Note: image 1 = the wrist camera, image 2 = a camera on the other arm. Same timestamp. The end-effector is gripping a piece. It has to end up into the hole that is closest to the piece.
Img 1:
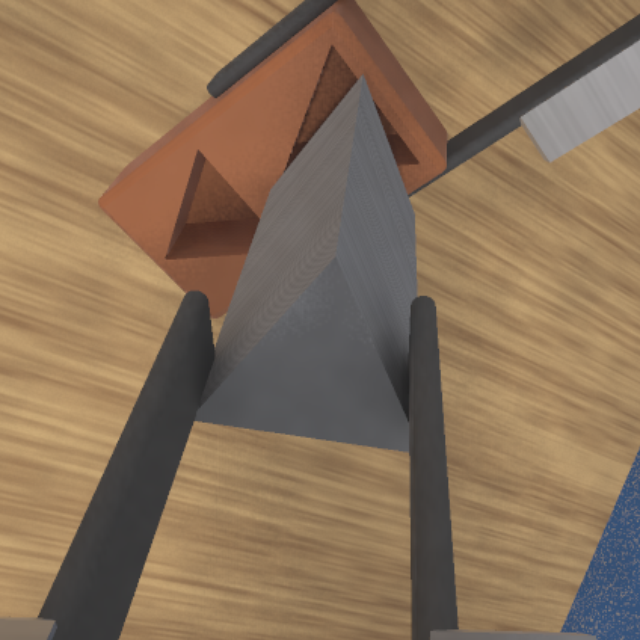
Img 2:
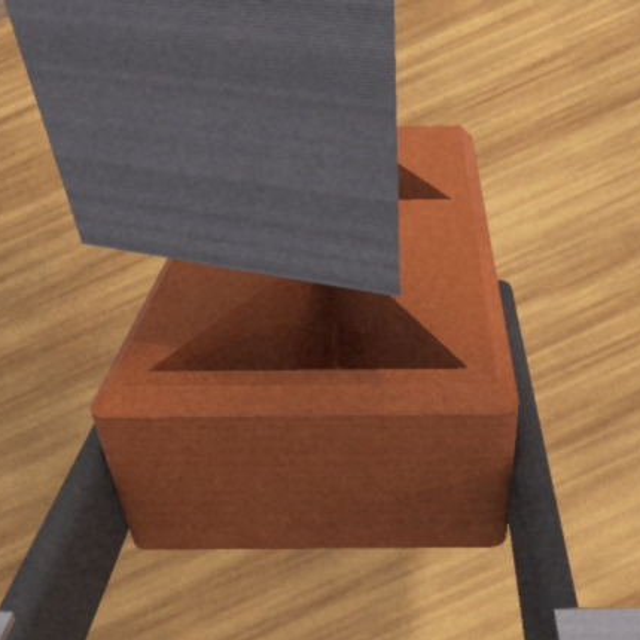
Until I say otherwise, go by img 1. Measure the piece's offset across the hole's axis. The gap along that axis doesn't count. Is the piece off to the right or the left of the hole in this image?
The right
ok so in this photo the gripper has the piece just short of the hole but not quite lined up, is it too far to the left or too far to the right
too far to the right
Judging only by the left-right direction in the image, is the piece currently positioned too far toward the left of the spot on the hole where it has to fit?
No
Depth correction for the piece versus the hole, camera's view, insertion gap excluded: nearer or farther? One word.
nearer
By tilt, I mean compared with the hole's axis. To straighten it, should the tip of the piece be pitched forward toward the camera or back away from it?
The tip should be pitched forward toward the camera.
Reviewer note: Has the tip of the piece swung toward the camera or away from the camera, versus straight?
The tip has swung 3.4° away from the camera.
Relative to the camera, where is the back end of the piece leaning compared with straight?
Toward the camera
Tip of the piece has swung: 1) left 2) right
1
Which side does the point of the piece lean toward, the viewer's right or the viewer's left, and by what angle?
The viewer's left, 2.2°
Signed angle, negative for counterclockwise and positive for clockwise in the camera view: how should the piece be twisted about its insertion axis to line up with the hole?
-16.5°
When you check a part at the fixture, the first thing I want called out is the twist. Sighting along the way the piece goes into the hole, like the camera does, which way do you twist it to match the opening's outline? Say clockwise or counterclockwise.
counterclockwise
